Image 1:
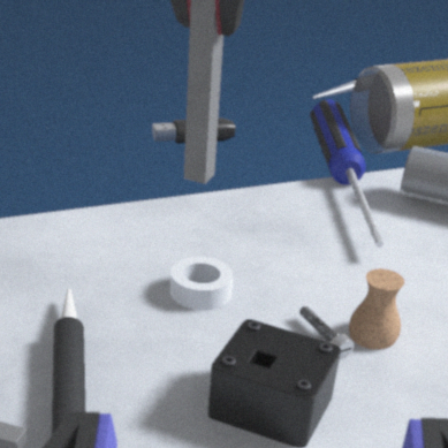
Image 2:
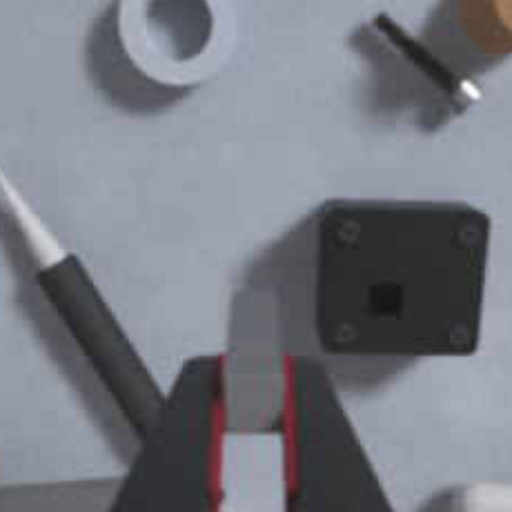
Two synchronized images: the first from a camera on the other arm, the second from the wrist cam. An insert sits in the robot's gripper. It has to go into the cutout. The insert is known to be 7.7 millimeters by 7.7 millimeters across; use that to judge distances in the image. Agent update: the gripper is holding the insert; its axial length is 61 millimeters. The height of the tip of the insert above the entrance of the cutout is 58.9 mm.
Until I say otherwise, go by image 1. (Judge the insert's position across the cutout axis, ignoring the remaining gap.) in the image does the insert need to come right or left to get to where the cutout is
right
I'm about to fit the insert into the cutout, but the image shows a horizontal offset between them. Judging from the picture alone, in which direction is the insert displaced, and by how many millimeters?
Left, 27.4 mm.
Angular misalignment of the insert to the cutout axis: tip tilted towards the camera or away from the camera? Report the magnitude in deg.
0 degrees
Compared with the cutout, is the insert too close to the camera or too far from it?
Too far
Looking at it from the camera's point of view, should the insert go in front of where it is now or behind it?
front
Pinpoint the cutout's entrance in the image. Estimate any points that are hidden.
[262, 358]
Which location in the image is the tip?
[199, 177]
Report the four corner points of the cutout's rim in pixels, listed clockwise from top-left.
[256, 349], [276, 356], [269, 367], [248, 361]
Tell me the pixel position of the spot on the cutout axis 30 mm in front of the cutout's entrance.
[271, 288]
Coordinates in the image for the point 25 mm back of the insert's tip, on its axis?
[203, 103]
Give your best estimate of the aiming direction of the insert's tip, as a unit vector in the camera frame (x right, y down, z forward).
[-0.09, 0.75, 0.66]
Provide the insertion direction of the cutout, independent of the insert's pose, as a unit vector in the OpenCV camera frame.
[-0.09, 0.75, 0.66]
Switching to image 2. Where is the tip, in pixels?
[253, 310]
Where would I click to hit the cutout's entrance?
[385, 300]
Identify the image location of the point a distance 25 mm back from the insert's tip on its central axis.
[253, 341]
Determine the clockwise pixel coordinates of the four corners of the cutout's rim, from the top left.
[370, 284], [402, 284], [400, 317], [368, 316]
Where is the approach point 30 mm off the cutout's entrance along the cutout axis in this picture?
[402, 326]
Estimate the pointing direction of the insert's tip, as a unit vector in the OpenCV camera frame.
[-0.03, -0.37, 0.93]
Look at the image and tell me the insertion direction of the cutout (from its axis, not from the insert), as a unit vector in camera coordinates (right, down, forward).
[-0.03, -0.37, 0.93]
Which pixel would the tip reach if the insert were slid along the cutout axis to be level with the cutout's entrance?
[253, 262]
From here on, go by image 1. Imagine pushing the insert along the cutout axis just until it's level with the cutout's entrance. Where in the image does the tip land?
[191, 321]
